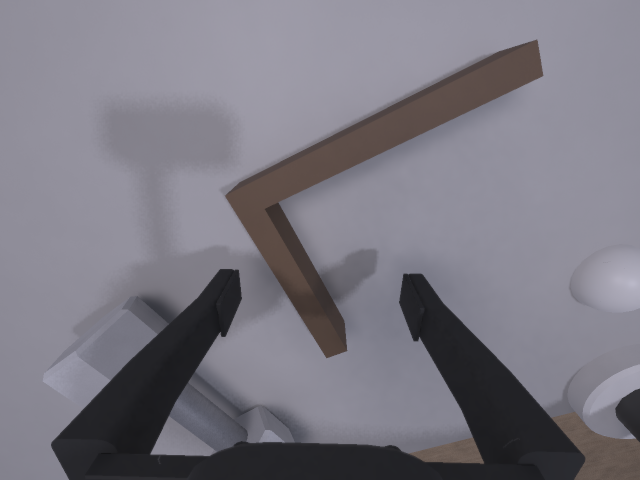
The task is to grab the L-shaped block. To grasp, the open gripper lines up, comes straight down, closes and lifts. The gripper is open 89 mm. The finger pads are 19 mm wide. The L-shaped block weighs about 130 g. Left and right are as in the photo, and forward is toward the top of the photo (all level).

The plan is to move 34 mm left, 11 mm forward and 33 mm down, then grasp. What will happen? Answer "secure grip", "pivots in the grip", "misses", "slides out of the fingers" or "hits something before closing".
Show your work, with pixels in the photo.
Open fingertips: (199, 241) and (337, 244)
Their height above the table: 14 mm
Way in: clear.
The fingers overlap it by 17 mm from their tips.
Width at the pads: 25 mm
Once gripped, the pads press on it head-on.
Weight: about 130 g
Center of mass: (336, 202), 45 mm horizontally from the middle of where it's gripped
The pads can hold that.
Answer: secure grip
